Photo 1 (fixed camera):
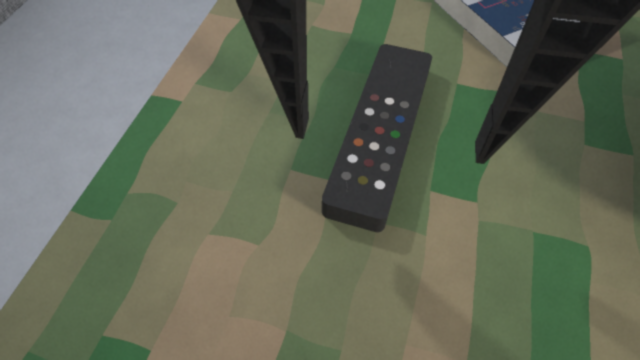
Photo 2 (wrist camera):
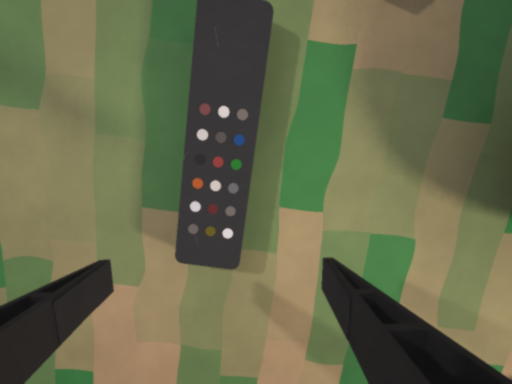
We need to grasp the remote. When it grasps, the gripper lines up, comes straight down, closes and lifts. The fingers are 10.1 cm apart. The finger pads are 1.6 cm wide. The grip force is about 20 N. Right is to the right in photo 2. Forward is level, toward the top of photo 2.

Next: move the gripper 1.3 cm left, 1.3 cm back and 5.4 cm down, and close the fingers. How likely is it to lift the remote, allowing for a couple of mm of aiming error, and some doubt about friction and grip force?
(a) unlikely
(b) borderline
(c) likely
b

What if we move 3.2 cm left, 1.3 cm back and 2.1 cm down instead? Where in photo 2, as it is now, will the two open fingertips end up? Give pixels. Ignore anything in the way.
(79, 278) and (254, 277)

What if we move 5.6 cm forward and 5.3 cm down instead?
(151, 155) and (302, 154)

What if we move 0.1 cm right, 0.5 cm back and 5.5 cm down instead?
(160, 242) and (301, 241)

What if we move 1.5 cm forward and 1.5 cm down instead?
(126, 234) and (314, 233)

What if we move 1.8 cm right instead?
(150, 275) and (359, 273)

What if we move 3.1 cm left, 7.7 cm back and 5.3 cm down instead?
(122, 334) and (255, 333)

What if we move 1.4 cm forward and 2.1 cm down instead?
(132, 232) and (312, 230)

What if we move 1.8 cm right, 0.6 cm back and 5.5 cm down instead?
(183, 243) and (323, 242)
